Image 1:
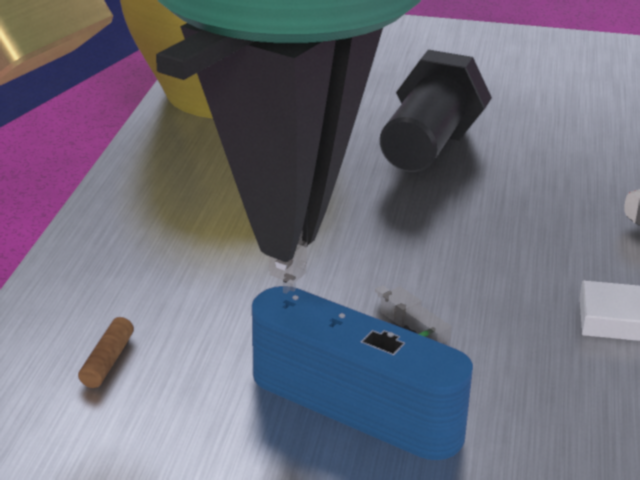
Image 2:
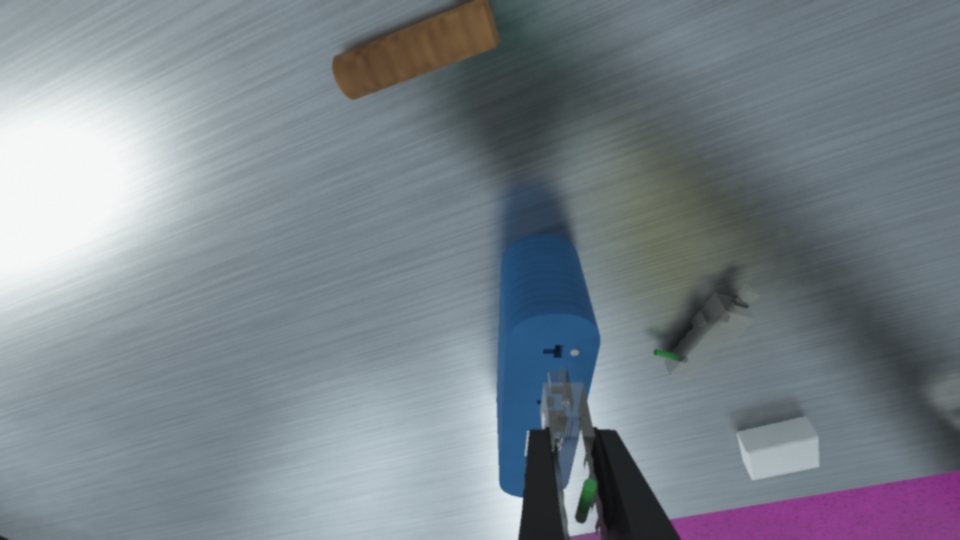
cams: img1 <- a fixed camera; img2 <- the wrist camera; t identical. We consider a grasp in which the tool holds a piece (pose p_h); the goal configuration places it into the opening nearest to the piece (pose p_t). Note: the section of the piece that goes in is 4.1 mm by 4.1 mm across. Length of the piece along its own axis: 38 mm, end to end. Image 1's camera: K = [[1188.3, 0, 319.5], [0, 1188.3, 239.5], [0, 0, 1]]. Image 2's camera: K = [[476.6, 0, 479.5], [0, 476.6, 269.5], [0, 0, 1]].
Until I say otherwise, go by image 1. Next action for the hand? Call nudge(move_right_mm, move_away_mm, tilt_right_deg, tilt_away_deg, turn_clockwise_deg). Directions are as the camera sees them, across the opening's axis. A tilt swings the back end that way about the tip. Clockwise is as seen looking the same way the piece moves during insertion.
nudge(-0.1, -0.2, 0, 0, 0)
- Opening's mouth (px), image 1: [287, 305]
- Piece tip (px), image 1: [287, 290]
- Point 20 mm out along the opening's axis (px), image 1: [287, 258]
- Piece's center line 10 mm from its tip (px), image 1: [287, 266]
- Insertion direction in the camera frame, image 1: [-0.02, 0.85, 0.53]
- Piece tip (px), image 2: [557, 371]
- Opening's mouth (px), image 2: [552, 351]
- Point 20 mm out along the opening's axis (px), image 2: [564, 424]
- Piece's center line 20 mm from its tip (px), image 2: [570, 452]
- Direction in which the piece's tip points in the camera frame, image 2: [0.00, -0.62, 0.78]
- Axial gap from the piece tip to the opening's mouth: 0.62 cm
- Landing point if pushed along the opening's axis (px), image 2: [553, 351]
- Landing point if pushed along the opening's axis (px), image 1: [287, 304]

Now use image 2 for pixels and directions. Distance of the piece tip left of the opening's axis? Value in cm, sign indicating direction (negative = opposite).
-0.02

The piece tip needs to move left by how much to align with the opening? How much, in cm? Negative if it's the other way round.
0.02
